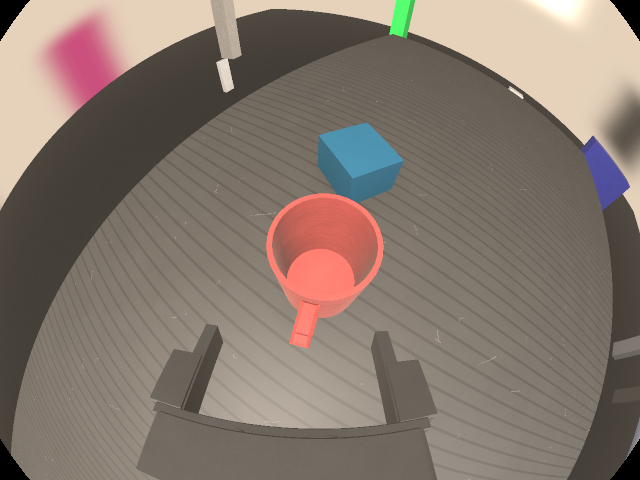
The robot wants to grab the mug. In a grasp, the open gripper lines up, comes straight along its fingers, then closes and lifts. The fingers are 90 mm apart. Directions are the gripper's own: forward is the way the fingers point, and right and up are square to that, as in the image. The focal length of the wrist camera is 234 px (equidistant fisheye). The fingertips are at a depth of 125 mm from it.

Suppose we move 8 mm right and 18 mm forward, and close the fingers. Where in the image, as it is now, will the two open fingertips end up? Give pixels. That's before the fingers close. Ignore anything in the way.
(240, 315) and (380, 318)

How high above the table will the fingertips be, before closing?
73 mm

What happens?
It's held firmly, and lifts cleanly.

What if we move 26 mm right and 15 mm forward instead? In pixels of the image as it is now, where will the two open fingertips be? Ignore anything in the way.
(266, 320) and (406, 319)

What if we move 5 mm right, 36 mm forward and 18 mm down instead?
(246, 316) and (366, 319)
